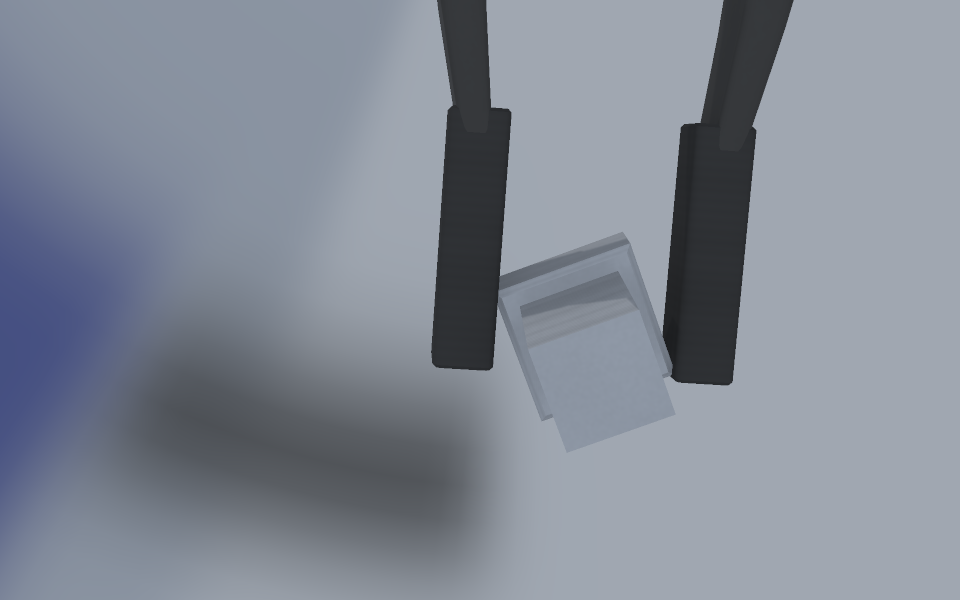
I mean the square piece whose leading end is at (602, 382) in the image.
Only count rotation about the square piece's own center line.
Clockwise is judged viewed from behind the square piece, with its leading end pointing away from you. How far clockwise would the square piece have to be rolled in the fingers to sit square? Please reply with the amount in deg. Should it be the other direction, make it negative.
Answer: -24.7
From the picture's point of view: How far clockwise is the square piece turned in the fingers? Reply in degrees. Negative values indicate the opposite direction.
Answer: -24.7
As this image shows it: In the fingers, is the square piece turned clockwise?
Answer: No
